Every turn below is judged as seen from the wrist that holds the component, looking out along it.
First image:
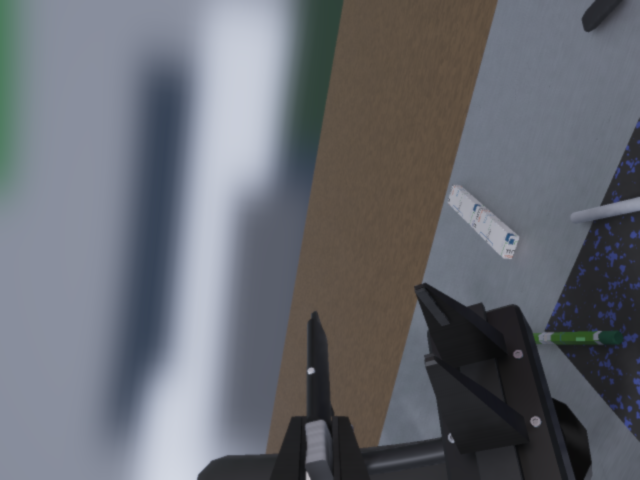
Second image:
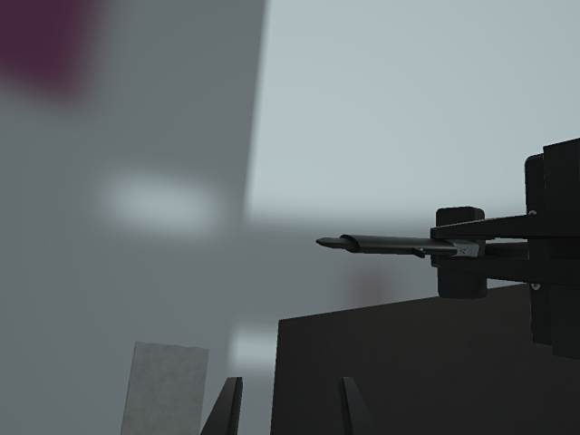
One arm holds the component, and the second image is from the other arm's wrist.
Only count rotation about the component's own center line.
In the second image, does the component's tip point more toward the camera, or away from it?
Toward
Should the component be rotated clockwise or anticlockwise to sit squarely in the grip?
Clockwise
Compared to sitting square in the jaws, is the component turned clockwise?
No
